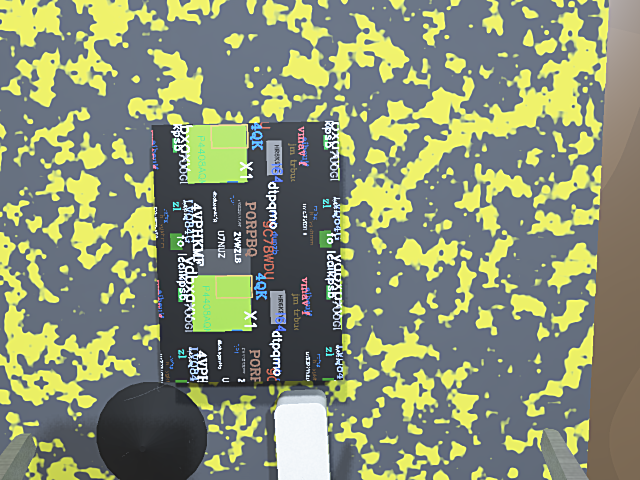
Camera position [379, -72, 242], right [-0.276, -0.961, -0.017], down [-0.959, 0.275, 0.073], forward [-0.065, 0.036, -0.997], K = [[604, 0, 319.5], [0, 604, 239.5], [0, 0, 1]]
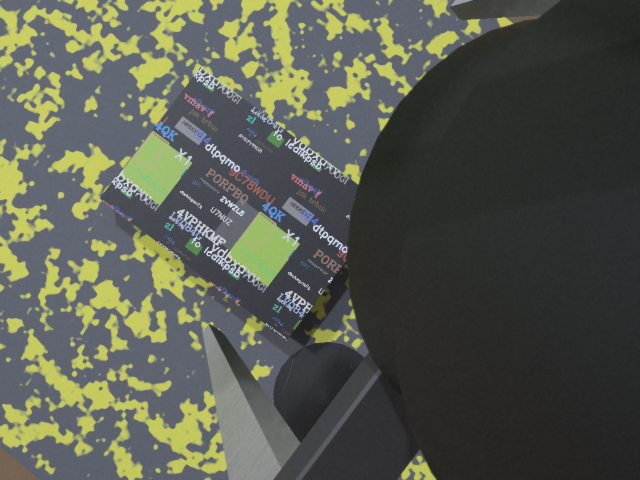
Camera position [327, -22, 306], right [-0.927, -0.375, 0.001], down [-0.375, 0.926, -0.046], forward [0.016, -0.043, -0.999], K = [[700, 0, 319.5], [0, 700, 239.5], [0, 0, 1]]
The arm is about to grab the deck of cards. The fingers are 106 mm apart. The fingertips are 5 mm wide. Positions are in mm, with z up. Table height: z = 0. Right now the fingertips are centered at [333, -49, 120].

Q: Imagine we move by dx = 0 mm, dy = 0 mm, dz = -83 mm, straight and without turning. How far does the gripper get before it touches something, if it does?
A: All the way

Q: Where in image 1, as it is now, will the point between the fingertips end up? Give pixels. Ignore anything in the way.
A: [303, 342]

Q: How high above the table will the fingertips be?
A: 37 mm
